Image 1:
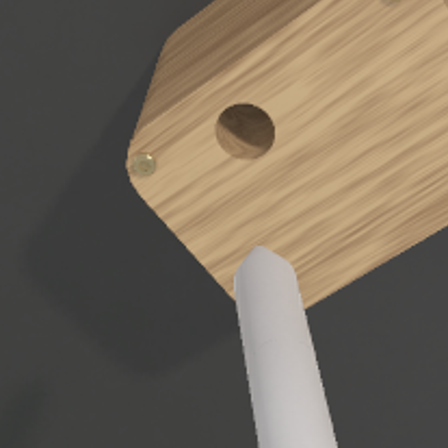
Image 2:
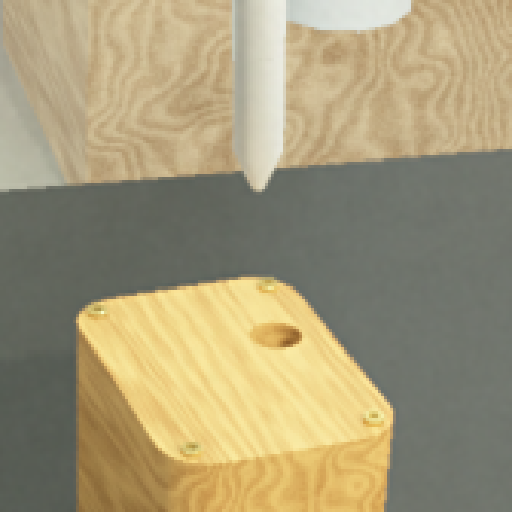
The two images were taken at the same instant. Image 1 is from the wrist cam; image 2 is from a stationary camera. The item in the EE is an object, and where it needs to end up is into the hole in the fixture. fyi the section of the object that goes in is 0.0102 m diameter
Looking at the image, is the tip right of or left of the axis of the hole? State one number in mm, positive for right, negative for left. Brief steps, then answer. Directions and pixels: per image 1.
Tip at (259,252), hole at (245,132)
Gap along the axis ≈ 35.7 mm
Pushed straight in, it lands at (270,154)
Its miss has a component of 27.8 px right
Scale that way ≈ 5.28 px/mm
Offset = 27.8 / 5.28 = 5.3 mm
Final answer: 5.3

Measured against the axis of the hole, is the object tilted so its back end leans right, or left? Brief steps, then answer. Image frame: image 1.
Tip at (259,252)
30 mm back along its center line: (280,358)
If it were straight, that would be at (246,359)
The difference has a component of 33.2 px right
At about 6.87 px/mm, that's 33.2 / 6.87 = 4.8 mm
Its back end leans asin(4.8 / 30) = 9° that way, so its tip points left
Final answer: right

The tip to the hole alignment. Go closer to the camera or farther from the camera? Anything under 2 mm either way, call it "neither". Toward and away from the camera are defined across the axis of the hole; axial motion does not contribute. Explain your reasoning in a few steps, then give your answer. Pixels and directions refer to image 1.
Image 1: tip at (259,252), hole at (245,132)
Image 2: tip at (258,186), hole at (275,335)
Let g be the gap along the axis, d the offset away from image 1's camera, and s the offset to the right in image 1
s ≈ 5.3 mm
In image 1 it looks 18.5 mm out along the axis: 0.43 g + 0.9 d - 0.03 s = 18.5
In image 2 it looks 29.3 mm out along the axis: 0.87 g + 0.18 d - 0.46 s = 29.3
Solving: g = 35.7 mm, d = 3.7 mm
Final answer: closer

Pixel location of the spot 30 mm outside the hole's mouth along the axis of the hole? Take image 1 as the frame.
(232,210)

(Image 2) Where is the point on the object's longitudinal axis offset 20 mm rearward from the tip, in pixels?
(258,100)

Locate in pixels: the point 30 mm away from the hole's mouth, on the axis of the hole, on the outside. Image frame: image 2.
(283,205)

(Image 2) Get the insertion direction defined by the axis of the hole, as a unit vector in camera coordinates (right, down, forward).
[-0.04, 0.77, 0.63]

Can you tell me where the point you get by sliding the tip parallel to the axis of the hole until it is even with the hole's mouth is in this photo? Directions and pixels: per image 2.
(250,342)
